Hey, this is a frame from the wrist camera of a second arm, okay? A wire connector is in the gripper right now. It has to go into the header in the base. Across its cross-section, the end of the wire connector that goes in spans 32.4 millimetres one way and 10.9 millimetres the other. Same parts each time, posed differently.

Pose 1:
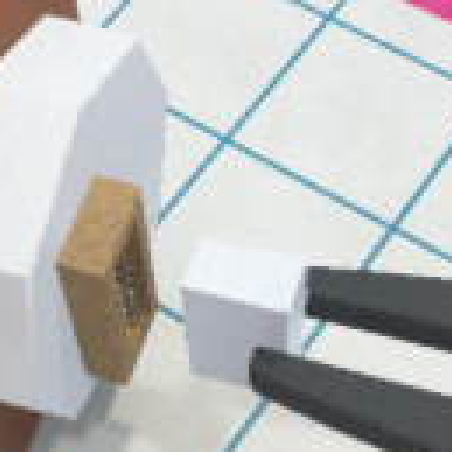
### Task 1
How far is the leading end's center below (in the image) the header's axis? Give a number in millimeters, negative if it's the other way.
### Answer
0.0

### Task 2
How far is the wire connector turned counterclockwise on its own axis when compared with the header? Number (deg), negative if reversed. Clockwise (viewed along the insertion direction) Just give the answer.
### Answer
0
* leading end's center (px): [194, 307]
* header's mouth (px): [134, 292]
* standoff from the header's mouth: 11.7 mm

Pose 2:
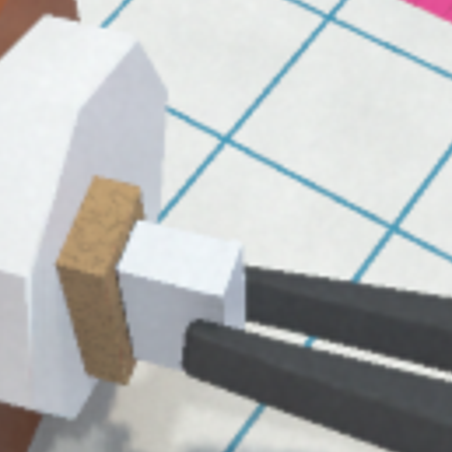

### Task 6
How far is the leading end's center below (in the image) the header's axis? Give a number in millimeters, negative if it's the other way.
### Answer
0.0

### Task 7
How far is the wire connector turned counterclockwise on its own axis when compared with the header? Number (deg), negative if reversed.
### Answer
0
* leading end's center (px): [135, 292]
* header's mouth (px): [134, 292]
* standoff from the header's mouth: 0.1 mm

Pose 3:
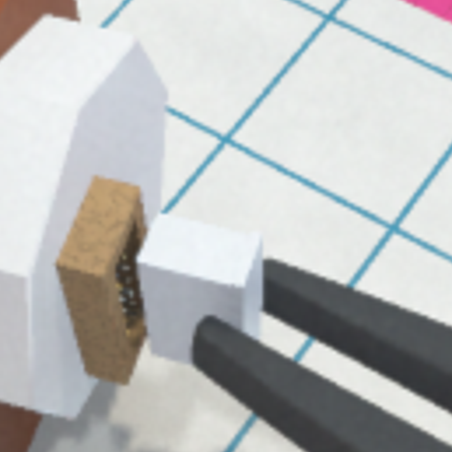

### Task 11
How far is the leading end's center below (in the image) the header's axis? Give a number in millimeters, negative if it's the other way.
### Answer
-1.9

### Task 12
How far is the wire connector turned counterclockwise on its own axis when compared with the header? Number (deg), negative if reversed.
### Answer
-2
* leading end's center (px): [152, 286]
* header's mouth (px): [134, 292]
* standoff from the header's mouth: 3.0 mm

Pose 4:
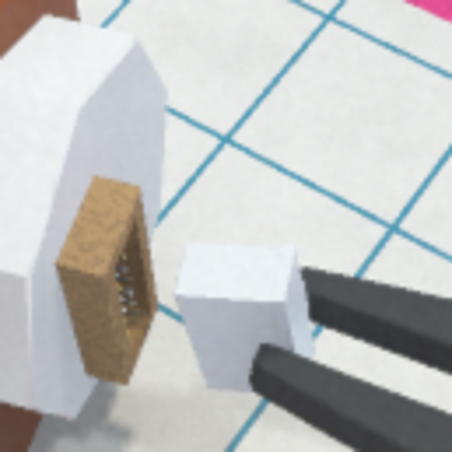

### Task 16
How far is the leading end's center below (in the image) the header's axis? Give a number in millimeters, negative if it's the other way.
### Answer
+2.0

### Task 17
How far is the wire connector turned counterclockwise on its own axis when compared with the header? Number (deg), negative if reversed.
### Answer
-1
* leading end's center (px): [196, 319]
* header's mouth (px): [134, 292]
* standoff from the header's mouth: 12.9 mm

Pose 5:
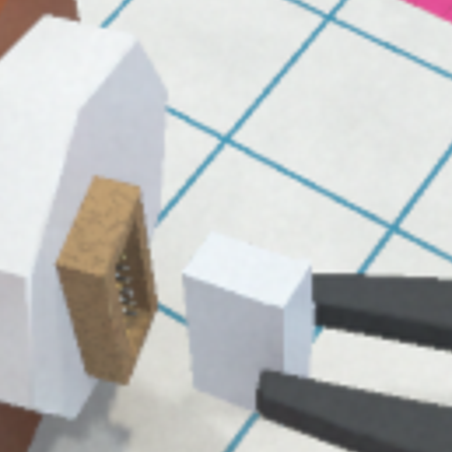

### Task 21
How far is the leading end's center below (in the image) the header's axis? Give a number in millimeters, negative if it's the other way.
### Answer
+0.7

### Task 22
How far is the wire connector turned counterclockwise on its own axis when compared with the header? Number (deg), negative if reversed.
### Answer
-10
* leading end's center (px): [201, 313]
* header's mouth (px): [134, 292]
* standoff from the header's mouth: 13.6 mm

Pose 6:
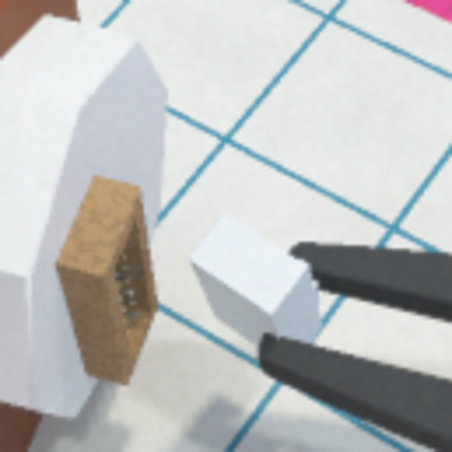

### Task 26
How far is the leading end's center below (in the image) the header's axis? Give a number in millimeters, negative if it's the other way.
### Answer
-8.4

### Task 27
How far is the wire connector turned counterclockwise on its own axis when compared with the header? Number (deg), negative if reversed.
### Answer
+12
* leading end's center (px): [218, 268]
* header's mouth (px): [134, 292]
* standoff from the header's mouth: 11.6 mm

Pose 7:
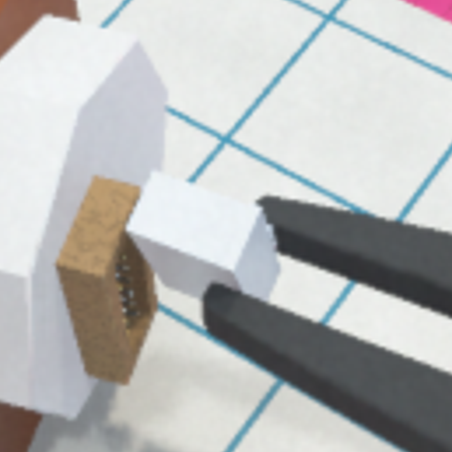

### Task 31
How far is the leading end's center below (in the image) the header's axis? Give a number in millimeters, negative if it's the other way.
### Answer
-11.6

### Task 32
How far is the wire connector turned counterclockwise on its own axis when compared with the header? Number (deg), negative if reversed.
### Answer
+16
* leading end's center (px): [157, 231]
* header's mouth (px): [134, 292]
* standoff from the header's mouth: 4.7 mm
